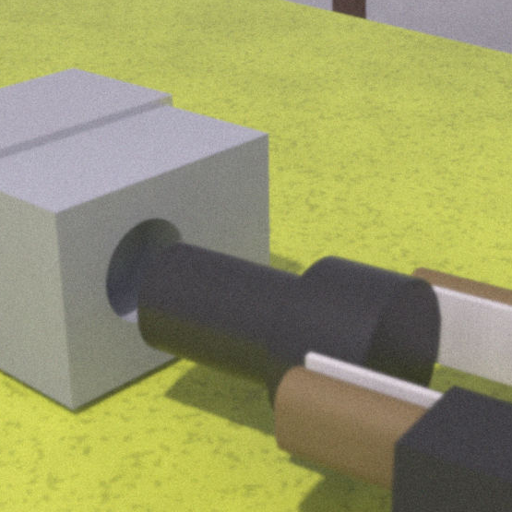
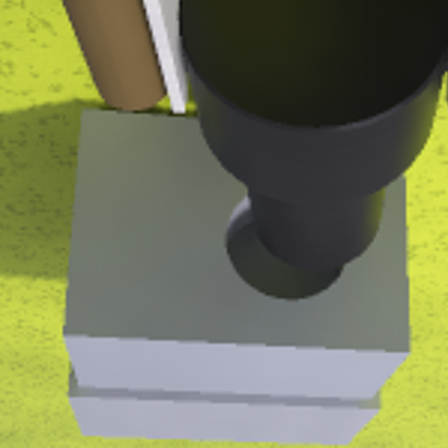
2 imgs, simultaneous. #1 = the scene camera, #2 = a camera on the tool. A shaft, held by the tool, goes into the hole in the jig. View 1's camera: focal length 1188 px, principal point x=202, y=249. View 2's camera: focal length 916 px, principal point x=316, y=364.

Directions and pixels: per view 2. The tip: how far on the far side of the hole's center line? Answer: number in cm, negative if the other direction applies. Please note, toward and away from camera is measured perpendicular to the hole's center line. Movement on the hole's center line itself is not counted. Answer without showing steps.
0.23
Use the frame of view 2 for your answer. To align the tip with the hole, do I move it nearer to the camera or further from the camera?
Nearer
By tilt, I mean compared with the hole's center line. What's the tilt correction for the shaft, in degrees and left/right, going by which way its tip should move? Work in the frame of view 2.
9° left
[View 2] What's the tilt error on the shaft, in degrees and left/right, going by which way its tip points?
9° right
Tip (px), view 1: x=171, y=296
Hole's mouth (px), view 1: x=147, y=270
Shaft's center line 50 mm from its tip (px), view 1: x=369, y=357
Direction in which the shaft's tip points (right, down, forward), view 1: [-0.81, -0.22, 0.54]
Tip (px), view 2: x=316, y=209
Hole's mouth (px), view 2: x=288, y=241
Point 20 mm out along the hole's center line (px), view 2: x=302, y=195
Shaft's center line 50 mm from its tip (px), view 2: x=316, y=43
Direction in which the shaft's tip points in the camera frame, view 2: [0.00, 0.30, 0.95]
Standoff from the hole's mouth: 1.23 cm
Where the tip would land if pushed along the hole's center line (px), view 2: x=306, y=236
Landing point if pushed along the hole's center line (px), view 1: x=135, y=280
